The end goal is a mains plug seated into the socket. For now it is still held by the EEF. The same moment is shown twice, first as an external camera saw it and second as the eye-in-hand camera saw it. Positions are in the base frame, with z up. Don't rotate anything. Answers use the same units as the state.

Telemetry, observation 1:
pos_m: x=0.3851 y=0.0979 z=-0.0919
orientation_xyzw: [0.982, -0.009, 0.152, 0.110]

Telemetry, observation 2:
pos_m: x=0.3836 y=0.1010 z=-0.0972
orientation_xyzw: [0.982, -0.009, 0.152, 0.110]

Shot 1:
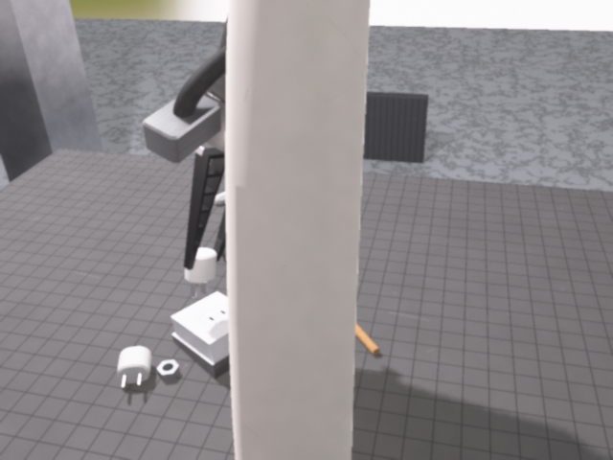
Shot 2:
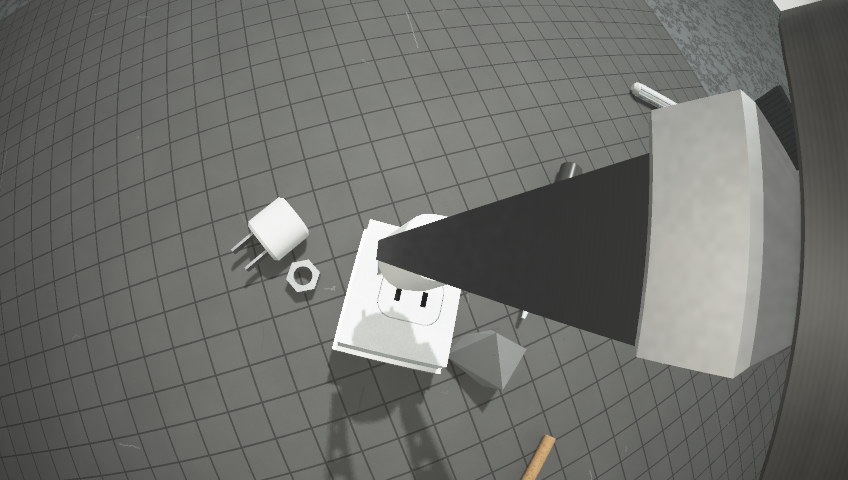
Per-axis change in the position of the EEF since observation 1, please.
x=-0.0015 y=0.0031 z=-0.0053
